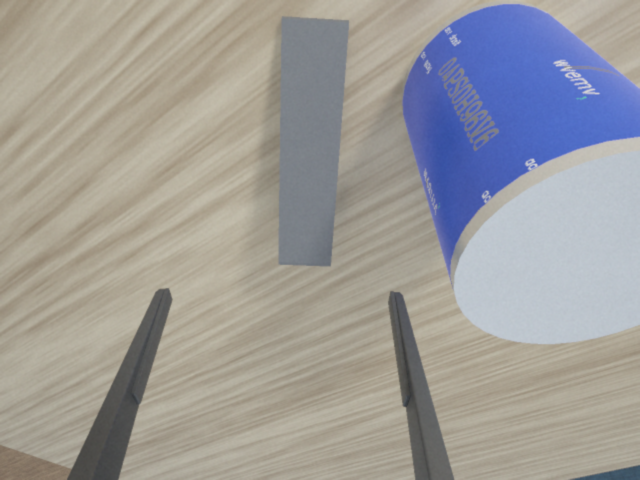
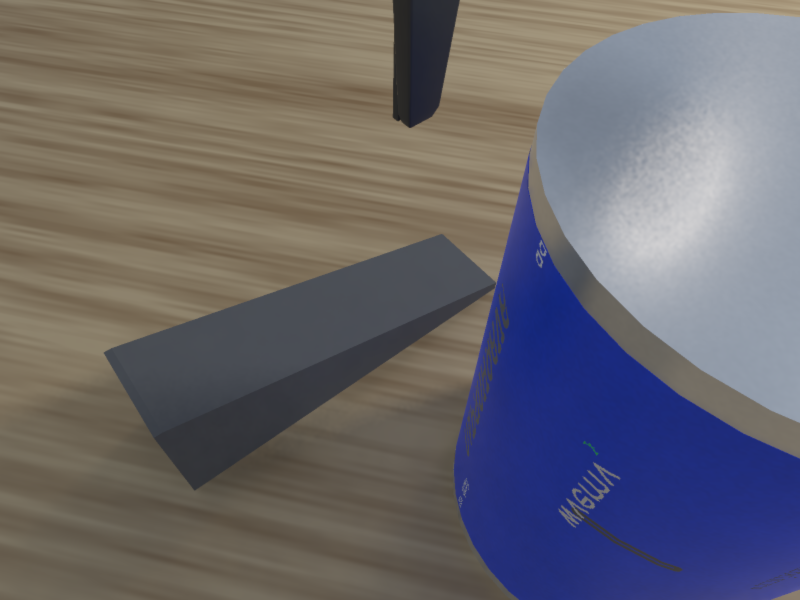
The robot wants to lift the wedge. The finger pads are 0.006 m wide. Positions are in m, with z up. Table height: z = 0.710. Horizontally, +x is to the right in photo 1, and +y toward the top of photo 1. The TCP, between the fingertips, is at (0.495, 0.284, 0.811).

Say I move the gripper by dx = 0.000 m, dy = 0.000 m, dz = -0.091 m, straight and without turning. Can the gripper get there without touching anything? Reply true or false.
true

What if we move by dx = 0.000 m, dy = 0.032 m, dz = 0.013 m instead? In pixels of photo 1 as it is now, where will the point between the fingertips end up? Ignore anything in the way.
(269, 251)

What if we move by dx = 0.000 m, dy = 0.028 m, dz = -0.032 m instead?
(281, 166)
